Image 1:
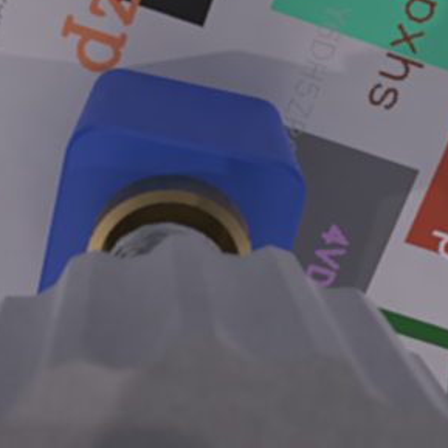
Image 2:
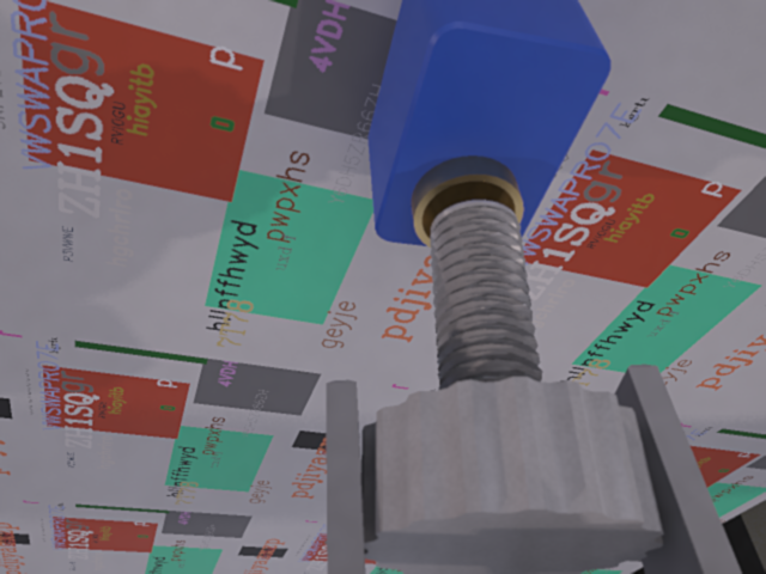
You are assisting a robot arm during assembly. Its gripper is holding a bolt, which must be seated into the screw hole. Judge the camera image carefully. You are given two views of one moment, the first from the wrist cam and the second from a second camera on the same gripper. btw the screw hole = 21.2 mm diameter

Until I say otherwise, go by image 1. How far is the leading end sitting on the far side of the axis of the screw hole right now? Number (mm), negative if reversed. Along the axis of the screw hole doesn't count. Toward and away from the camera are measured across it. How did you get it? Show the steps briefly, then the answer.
Image 1: leading end at (165,287), screw hole at (169,268)
Image 2: leading end at (474,227), screw hole at (468,217)
Let g be the gap along the axis, d the offset away from image 1's camera, and s the offset to the right in image 1
s ≈ -0.5 mm
In image 1 it looks 2.6 mm out along the axis: 0.45 g + 0.89 d = 2.6
In image 2 it looks 2.5 mm out along the axis: 0.7 g - 0.68 d - 0.22 s = 2.5
Solving: g = 4.2 mm, d = 0.8 mm
So: 0.8
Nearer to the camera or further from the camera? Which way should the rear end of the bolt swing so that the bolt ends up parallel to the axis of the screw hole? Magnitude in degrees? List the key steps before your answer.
If it were straight, the bolt would be seen about 28° from end-on
It's seen about 22° from end-on
Its rear end leans 28 - 22 = 6° nearer to the camera, so its leading end points further from the camera
So: further, 6 degrees
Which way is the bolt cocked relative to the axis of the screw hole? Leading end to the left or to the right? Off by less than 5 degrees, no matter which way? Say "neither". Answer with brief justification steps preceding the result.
Leading end at (165,287)
30 mm back along its center line: (174,393)
If it were straight, that would be at (157,421)
The difference has a component of 15.5 px to the right
At about 9.21 px/mm, that's 15.5 / 9.21 = 1.7 mm
Its rear end leans asin(1.7 / 30) = 3° that way, so its leading end points to the left
So: neither
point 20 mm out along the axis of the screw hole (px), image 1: (165,343)
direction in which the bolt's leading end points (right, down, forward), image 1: [-0.06, -0.14, 0.99]
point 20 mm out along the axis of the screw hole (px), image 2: (483,283)
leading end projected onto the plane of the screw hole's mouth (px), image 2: (471,214)
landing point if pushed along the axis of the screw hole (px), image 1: (165,273)
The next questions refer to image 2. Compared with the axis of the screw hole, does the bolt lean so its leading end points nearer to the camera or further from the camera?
nearer
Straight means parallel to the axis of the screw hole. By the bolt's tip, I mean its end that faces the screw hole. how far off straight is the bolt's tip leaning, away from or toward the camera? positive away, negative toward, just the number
-5°
